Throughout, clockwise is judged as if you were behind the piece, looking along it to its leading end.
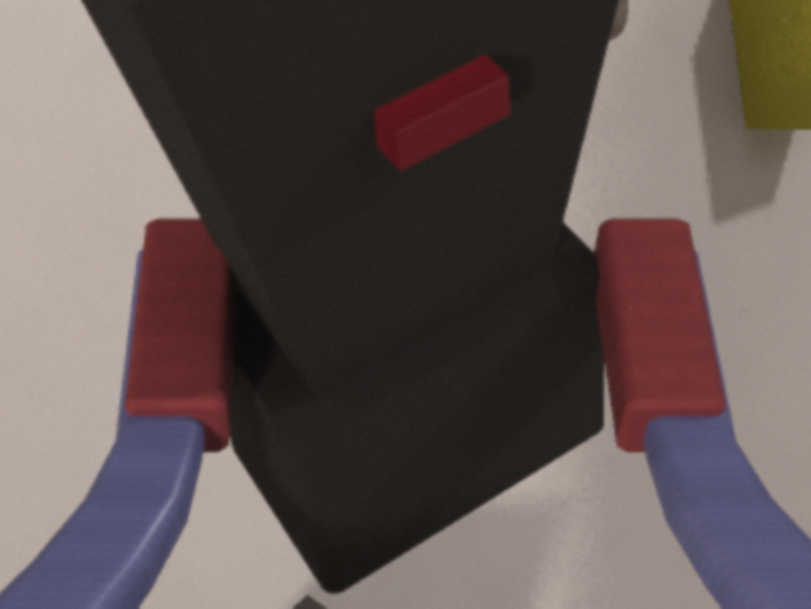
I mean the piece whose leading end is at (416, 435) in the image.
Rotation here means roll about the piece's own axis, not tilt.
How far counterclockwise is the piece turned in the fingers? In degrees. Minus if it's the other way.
31
